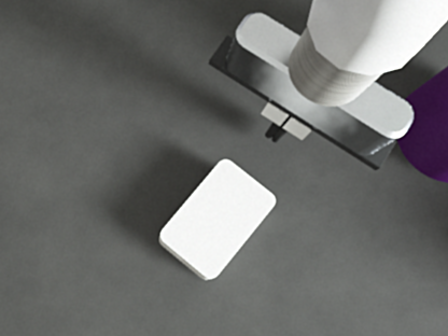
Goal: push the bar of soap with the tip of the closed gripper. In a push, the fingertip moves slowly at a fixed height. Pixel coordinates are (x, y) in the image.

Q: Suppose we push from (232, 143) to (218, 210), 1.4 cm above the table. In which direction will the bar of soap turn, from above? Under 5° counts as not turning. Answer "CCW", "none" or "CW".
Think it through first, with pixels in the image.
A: In the image, it goes mostly down.
The center of mass is at (215, 220).
The push's line passes through the center of mass.
Pushing down, through the center of mass, slides it with almost no turn.
Answer: none
